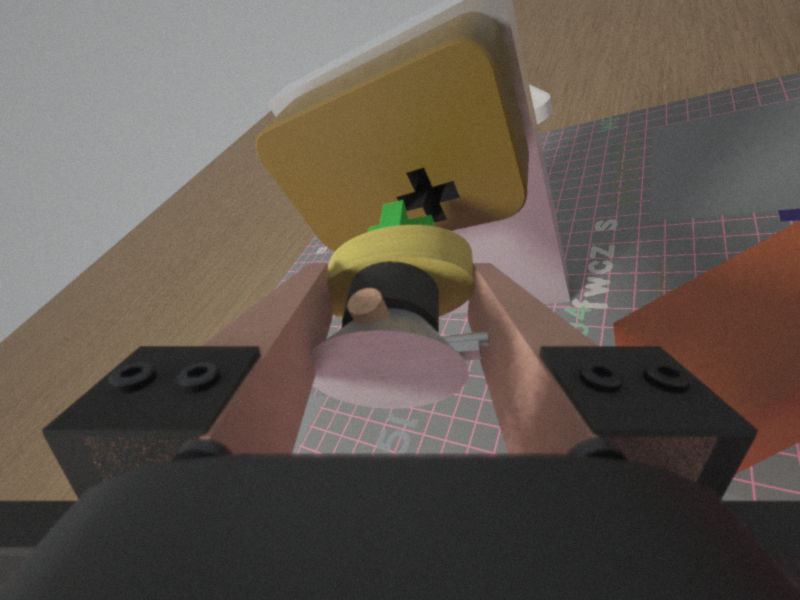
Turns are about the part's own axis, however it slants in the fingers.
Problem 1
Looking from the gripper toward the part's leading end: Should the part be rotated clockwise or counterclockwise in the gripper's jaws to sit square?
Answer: clockwise

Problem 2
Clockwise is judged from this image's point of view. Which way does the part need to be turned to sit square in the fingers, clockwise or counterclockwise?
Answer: clockwise
